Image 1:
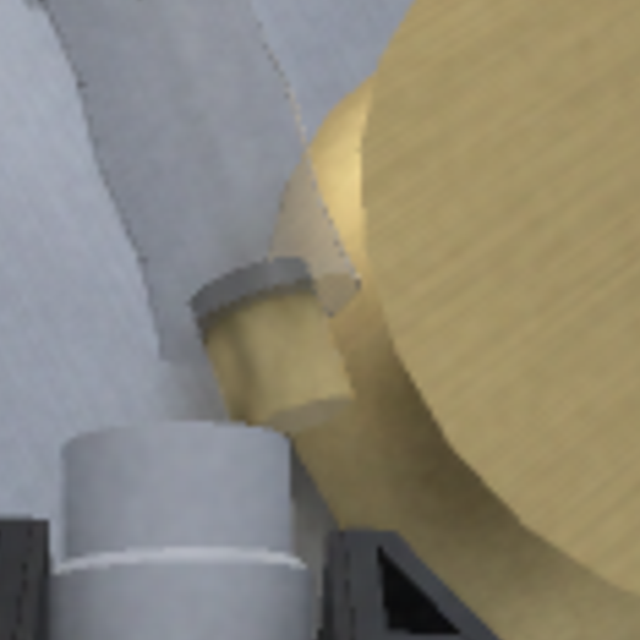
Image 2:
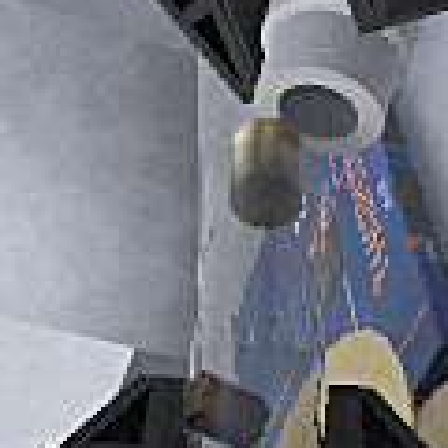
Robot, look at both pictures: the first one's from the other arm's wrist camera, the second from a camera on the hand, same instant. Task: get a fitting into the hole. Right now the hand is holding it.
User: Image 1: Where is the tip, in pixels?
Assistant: (295, 420)
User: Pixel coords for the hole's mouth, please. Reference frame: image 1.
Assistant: (175, 446)
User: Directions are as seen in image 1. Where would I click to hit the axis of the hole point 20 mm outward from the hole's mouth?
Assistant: (167, 190)
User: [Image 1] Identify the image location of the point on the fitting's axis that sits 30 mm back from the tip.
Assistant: (169, 59)
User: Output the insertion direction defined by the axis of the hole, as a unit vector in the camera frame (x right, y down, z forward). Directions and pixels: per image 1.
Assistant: [0.03, 1.00, -0.06]
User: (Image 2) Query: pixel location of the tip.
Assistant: (268, 144)
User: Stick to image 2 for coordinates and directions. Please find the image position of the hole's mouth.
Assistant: (318, 112)
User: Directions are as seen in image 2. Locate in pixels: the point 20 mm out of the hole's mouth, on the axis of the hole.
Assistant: (283, 239)
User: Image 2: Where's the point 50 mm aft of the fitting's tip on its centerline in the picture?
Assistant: (253, 440)
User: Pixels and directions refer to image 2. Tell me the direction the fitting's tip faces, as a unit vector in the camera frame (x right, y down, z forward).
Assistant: [0.02, -0.83, 0.56]
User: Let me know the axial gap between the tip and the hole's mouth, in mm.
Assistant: 2 mm
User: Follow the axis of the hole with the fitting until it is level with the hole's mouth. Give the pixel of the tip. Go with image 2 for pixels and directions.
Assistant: (271, 135)
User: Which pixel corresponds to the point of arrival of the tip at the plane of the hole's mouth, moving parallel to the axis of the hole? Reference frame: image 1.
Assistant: (296, 441)
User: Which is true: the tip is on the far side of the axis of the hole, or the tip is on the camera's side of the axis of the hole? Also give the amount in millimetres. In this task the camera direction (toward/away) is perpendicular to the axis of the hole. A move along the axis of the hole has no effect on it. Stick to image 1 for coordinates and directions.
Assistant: 0 mm
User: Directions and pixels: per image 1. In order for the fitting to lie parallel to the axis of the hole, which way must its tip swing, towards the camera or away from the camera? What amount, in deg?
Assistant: away, 1 degree
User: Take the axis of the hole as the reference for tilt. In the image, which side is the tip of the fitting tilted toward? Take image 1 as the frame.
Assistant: Right
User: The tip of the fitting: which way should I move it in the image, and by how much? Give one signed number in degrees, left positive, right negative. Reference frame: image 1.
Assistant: 17°
